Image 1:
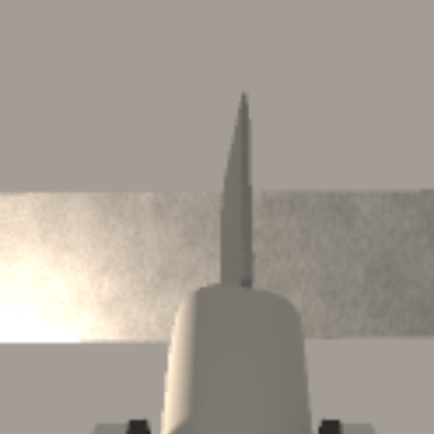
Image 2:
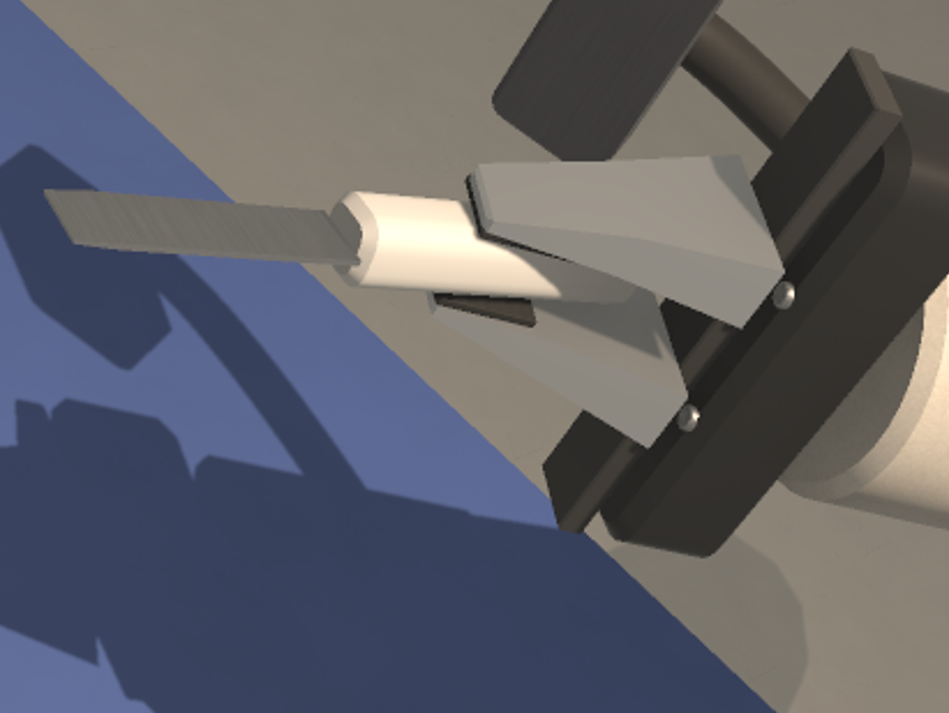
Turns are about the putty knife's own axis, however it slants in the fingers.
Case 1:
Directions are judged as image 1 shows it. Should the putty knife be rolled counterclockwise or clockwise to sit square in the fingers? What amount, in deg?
counterclockwise, 11.2°

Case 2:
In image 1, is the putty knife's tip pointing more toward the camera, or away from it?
away
